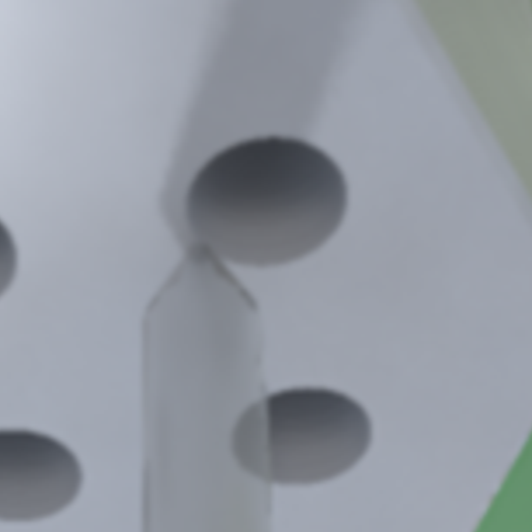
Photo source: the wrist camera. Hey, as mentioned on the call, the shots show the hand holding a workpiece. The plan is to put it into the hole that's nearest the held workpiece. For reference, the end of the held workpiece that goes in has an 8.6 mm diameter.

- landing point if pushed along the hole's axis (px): [199, 253]
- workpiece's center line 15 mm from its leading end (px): [203, 395]
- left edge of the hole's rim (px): [185, 211]
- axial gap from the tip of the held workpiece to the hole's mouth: 0.2 mm
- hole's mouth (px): [266, 204]
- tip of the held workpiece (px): [199, 255]
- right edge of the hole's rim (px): [348, 196]
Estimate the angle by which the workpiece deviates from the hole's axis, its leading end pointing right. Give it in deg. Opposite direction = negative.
0
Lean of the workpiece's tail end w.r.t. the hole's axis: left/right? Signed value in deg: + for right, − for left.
0
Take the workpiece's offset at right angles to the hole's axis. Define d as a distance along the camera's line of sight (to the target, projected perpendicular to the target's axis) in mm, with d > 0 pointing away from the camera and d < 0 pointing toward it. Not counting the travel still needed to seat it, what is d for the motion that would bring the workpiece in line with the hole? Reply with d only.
-4.1
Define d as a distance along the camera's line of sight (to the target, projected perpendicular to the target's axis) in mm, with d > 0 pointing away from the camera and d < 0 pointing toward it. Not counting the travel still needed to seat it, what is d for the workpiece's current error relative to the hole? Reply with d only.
4.1
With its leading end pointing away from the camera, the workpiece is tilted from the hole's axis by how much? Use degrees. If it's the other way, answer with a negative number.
1
